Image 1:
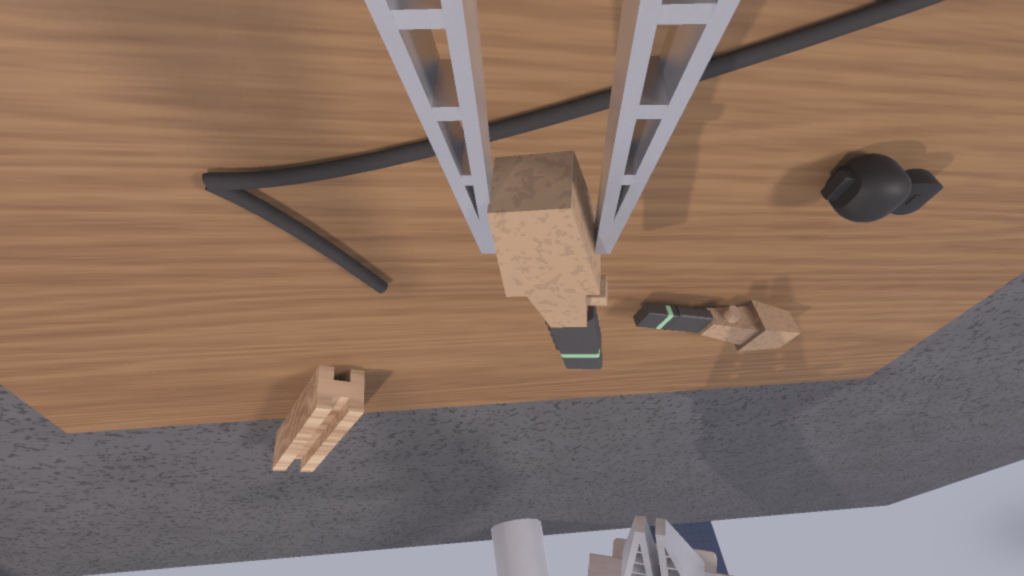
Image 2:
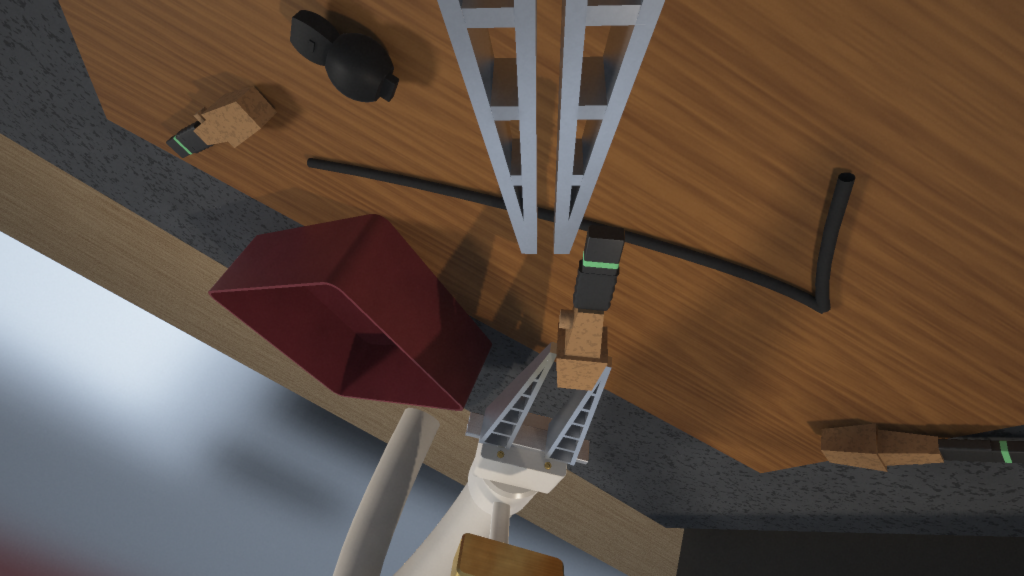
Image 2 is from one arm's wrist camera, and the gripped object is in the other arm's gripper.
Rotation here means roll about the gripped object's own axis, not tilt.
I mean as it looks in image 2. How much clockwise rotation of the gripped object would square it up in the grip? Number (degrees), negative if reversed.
3.4
